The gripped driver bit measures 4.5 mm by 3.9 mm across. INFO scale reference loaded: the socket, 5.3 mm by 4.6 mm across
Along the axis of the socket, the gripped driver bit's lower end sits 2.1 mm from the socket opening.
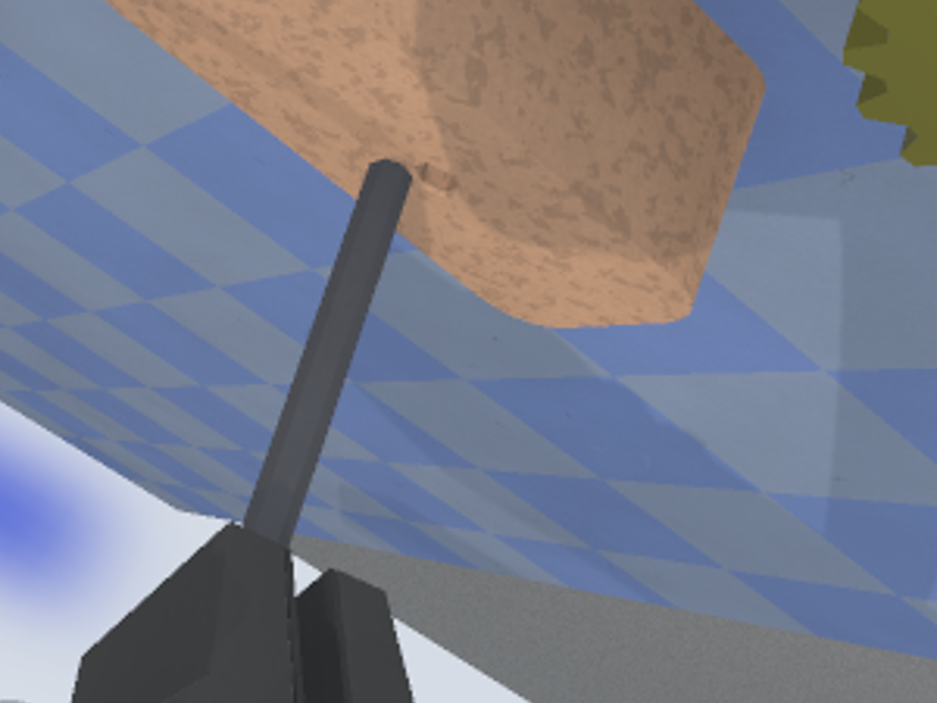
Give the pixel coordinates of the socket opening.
(435, 180)
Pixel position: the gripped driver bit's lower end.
(392, 168)
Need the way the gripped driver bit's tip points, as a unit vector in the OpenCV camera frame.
[0.34, -0.86, 0.38]
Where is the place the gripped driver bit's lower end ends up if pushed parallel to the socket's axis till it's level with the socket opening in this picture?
(400, 151)
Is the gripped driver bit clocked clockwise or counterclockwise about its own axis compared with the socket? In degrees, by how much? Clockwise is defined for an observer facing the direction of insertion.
Unclear from this view: somewhere between 5° clockwise and 28° counterclockwise. A closer look or another angle would help.
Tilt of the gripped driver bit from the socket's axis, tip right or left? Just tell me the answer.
Left
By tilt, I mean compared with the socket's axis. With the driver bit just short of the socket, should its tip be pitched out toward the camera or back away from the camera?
Back away from the camera
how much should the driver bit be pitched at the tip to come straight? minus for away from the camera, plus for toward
-3°
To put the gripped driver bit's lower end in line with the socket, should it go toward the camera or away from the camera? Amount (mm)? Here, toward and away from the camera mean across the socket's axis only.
3 mm away
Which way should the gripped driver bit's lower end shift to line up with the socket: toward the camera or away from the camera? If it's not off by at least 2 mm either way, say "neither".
Away
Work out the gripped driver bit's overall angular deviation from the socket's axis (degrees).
7
